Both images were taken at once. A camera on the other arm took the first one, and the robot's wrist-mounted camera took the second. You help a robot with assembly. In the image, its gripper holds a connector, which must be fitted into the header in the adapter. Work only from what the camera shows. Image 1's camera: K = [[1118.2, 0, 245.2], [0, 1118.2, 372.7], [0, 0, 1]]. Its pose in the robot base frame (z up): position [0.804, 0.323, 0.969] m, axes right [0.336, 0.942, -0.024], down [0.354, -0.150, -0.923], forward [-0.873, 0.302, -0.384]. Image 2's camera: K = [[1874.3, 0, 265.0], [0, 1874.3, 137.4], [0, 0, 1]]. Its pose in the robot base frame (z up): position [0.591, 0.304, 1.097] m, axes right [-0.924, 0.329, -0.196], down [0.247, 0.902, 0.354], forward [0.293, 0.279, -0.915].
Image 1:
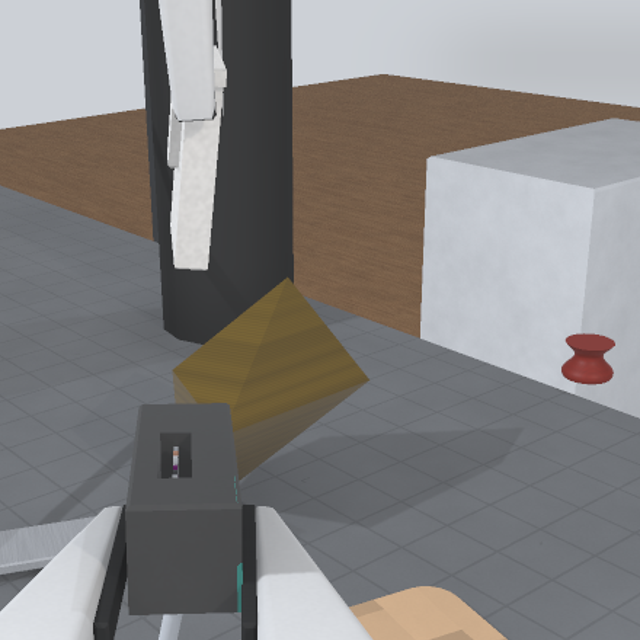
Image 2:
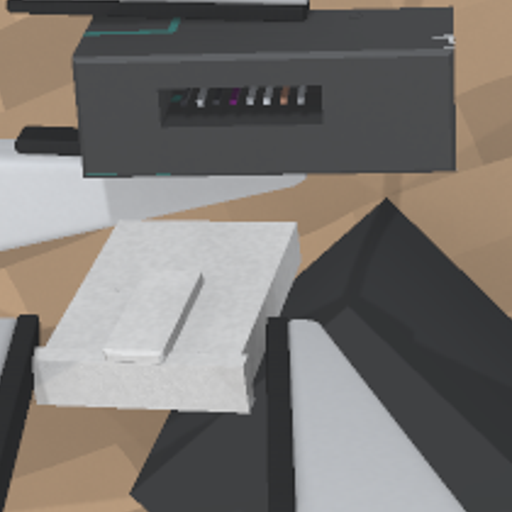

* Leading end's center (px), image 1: (187, 247)
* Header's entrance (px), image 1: (175, 454)
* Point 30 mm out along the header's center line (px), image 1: (171, 256)
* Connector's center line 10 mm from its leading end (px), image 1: (193, 179)
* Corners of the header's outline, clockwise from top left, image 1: (160, 433), (191, 432), (191, 477), (157, 478)
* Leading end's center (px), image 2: (210, 238)
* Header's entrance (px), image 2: (240, 106)
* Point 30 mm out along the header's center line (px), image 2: (211, 212)
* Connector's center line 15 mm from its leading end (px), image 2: (171, 317)
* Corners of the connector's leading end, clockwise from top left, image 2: (120, 218), (297, 220), (302, 259), (126, 255)
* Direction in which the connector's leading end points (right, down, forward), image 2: [0.22, -0.46, 0.86]
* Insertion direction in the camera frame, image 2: [0.09, -0.38, 0.92]
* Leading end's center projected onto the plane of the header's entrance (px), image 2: (240, 125)
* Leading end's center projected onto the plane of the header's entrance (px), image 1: (191, 454)
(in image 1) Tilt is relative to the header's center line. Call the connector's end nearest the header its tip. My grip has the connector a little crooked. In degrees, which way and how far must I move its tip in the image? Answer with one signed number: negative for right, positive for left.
-5.0°
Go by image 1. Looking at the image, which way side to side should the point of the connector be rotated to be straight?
Right
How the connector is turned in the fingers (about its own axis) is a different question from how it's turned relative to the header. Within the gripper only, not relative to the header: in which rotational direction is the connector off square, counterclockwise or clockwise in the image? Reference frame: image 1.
Counterclockwise
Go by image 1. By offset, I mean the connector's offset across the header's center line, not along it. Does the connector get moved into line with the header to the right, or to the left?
left
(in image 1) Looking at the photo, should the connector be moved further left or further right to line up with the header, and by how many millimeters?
Further left, 2.4 mm
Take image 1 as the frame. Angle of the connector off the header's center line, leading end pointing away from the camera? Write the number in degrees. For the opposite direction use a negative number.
8.4
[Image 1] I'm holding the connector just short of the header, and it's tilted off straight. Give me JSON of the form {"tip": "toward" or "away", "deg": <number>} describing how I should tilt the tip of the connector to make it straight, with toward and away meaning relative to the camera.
{"tip": "toward", "deg": 8.4}
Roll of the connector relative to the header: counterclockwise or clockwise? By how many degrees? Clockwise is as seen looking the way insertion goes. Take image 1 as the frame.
2.6° counterclockwise
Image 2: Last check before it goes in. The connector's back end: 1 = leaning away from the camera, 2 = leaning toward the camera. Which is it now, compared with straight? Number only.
1
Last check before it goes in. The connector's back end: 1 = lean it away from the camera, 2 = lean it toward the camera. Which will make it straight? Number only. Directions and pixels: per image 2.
2
